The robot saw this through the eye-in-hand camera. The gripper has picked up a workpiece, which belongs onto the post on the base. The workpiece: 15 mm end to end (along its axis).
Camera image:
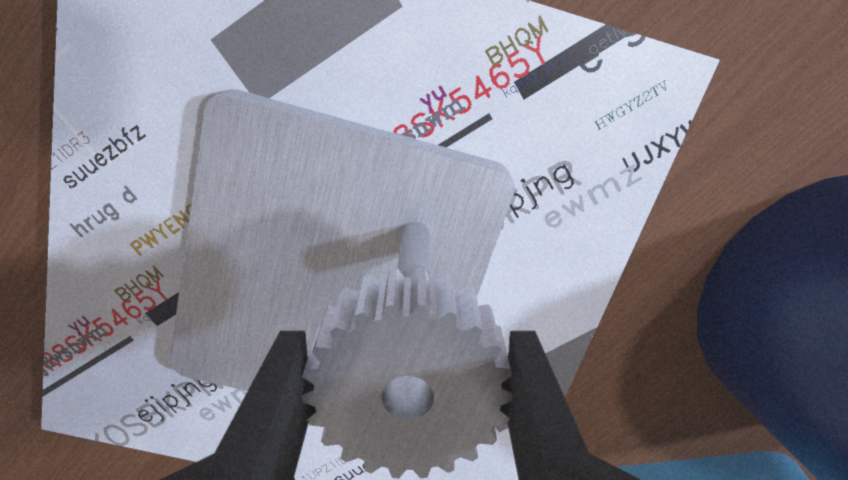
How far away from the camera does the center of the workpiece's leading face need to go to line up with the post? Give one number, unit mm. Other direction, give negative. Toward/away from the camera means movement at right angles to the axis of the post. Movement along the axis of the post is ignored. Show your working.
Leading end at [409, 352], post at [413, 279]
Gap along the axis ≈ 43.0 mm
Pushed straight on, it lands at [413, 265]
Its miss has a component of 14.1 px towards the camera
Scale that way ≈ 3.21 px/mm
Offset = 14.1 / 3.21 = 4.4 mm
Answer: +4.4
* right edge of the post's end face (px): [430, 280]
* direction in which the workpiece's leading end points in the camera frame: [0.00, -0.39, 0.92]
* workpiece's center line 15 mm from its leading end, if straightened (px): [407, 397]
